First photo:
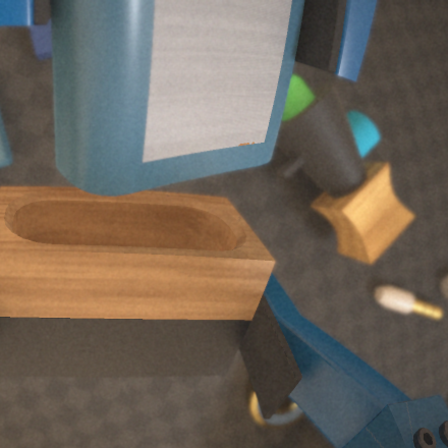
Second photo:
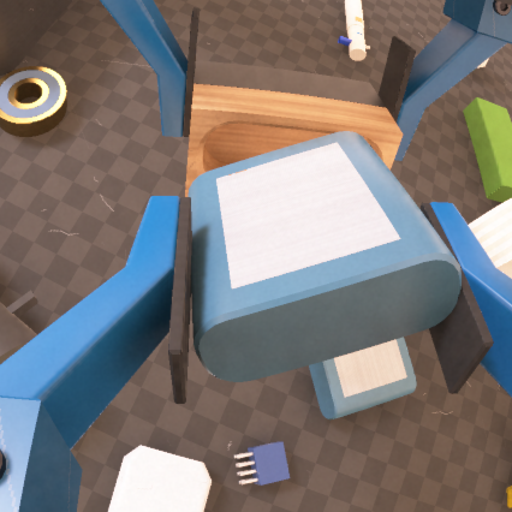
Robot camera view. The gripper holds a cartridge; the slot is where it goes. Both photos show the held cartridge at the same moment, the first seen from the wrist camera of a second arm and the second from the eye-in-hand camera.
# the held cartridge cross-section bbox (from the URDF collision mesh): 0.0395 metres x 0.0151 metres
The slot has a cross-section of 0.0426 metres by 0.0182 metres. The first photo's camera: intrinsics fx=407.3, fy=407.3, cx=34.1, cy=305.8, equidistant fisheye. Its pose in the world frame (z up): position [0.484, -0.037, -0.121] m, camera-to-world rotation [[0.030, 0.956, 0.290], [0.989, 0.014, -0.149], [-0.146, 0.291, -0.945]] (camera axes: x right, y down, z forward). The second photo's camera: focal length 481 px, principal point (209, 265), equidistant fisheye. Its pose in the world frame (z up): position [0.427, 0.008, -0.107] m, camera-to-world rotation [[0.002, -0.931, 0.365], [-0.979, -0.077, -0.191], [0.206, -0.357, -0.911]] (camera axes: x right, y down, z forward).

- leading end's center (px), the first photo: (174, 157)
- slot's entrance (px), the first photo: (129, 216)
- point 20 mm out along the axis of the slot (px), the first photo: (142, 110)
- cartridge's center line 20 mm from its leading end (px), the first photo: (189, 36)
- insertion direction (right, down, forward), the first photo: [0.00, 0.76, 0.65]
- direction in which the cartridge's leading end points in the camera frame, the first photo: [0.05, 0.67, 0.74]
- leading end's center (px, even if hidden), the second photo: (281, 180)
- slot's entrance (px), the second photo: (292, 165)
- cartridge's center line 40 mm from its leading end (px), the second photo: (330, 314)
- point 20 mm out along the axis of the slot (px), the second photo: (304, 219)
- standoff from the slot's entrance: 14 mm
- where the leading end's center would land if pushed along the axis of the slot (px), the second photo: (274, 146)
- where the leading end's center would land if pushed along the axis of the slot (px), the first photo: (161, 230)
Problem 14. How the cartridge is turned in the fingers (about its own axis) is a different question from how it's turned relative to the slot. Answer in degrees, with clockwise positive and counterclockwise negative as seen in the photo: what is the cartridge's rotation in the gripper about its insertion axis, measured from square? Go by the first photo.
-19°
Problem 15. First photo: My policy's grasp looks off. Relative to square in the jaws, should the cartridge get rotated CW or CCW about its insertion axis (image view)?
CW
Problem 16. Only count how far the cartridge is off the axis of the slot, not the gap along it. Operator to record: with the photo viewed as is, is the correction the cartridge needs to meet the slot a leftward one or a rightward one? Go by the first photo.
Leftward
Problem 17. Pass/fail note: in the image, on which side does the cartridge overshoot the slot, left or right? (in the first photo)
Right
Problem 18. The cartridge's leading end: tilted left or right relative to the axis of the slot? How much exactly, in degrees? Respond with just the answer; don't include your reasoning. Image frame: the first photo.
right, 1°
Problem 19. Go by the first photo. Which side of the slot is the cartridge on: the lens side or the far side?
the lens side
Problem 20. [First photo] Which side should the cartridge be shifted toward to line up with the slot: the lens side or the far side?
the far side
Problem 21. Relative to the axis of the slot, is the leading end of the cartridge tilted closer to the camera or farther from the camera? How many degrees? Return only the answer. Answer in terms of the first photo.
farther, 8°
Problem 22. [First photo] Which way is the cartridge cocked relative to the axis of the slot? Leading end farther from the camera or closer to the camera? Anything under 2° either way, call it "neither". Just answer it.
farther
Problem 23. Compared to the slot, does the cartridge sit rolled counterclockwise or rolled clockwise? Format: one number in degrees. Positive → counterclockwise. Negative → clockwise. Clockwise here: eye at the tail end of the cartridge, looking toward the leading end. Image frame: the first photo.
24
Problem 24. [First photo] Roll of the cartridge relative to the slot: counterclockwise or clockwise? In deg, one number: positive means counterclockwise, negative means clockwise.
24
